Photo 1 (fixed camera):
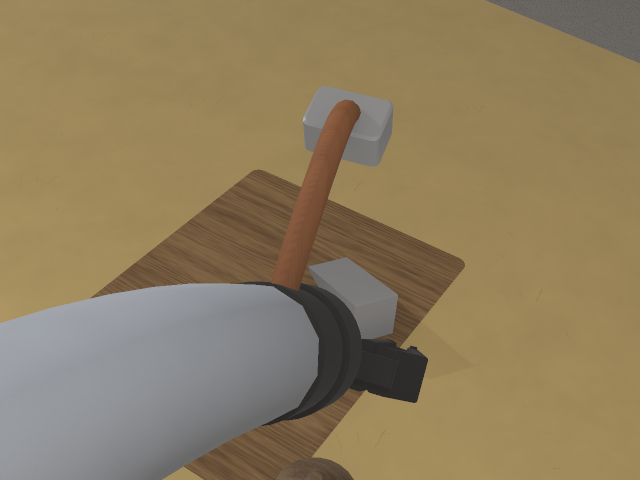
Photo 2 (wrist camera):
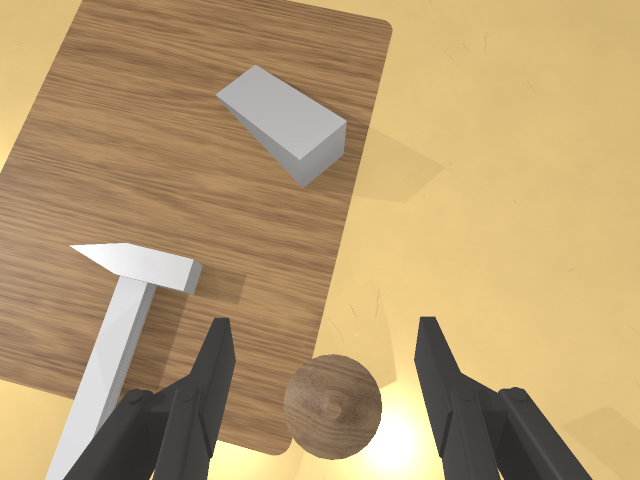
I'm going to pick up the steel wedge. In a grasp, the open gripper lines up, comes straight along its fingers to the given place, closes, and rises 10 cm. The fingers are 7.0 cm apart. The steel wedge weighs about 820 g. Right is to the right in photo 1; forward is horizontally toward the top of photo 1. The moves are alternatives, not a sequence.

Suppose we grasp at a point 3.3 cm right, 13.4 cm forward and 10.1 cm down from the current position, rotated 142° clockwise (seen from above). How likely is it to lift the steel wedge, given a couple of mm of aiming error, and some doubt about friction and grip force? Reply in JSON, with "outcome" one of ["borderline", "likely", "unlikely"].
{"outcome": "likely"}

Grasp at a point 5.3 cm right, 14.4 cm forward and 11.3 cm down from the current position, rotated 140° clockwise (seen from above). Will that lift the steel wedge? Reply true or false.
false

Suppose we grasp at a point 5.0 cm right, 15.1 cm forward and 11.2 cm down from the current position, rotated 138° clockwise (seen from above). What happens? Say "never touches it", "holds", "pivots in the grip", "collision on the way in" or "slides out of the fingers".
collision on the way in
